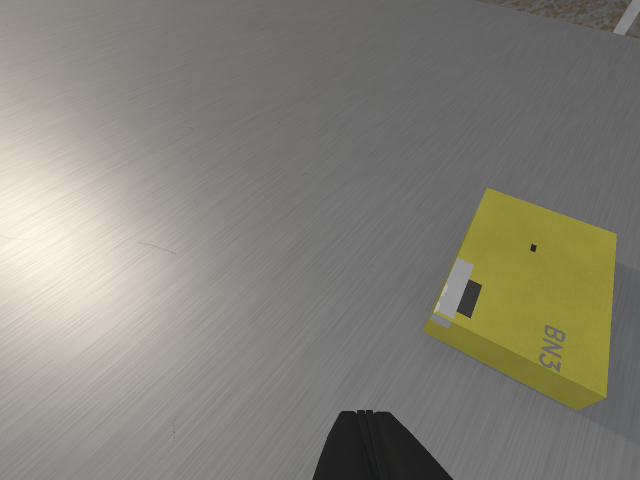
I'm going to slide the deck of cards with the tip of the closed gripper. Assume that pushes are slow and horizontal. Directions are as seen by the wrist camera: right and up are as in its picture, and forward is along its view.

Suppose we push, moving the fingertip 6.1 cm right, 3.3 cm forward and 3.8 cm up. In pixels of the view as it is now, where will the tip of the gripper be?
[500, 296]

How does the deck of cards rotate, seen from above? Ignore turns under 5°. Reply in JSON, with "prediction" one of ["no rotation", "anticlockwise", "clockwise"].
{"prediction": "no rotation"}
